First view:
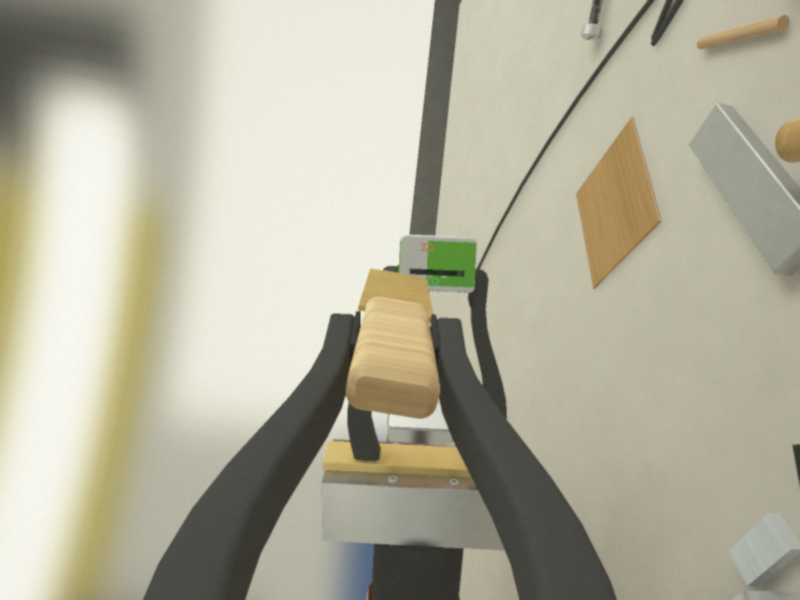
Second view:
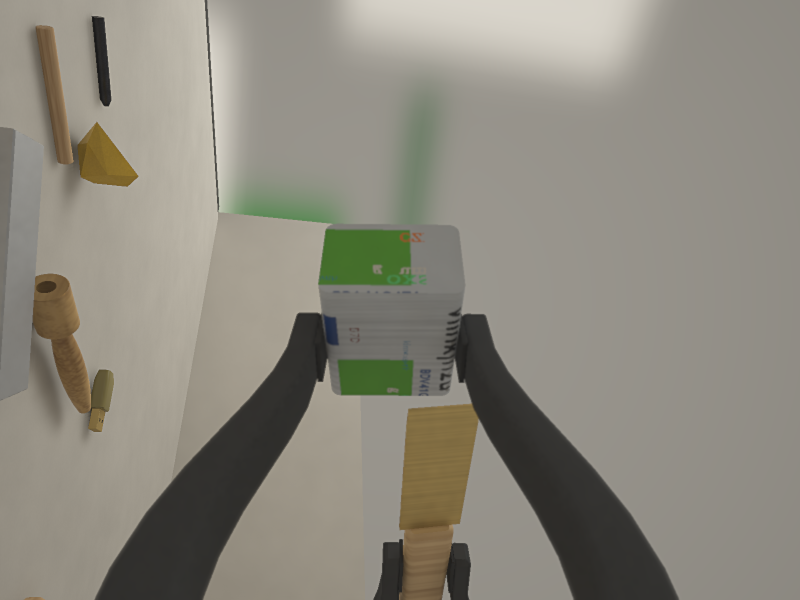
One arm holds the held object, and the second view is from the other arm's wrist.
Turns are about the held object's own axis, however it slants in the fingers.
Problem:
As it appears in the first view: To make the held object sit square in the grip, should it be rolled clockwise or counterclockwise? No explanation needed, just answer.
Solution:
counterclockwise
